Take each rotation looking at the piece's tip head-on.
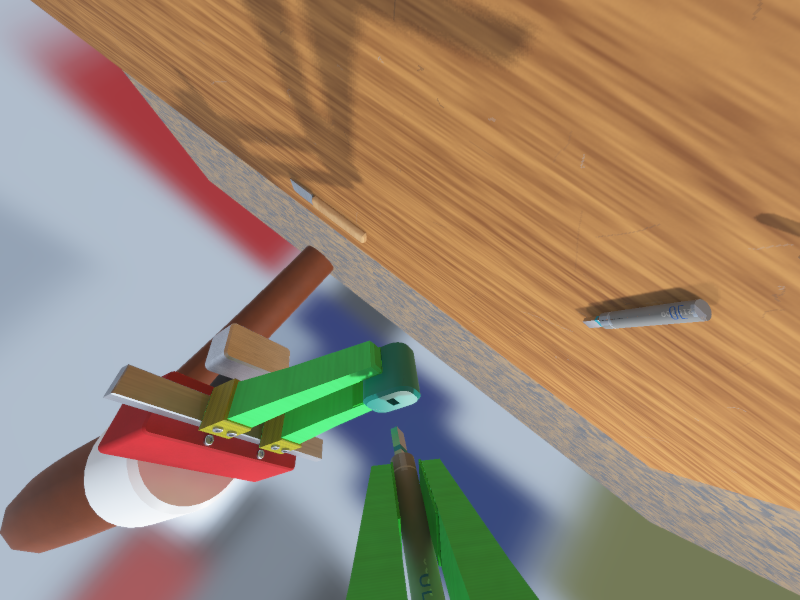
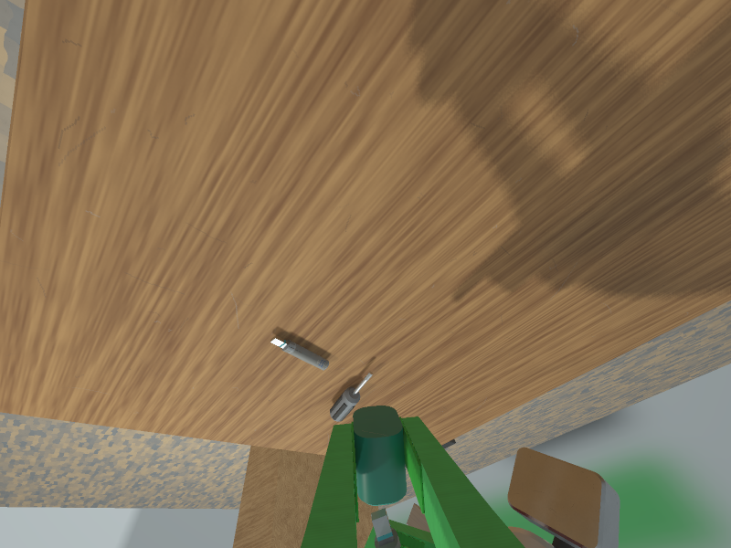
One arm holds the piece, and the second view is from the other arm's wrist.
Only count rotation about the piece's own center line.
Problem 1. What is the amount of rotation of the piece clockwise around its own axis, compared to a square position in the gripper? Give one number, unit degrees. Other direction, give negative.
28.4
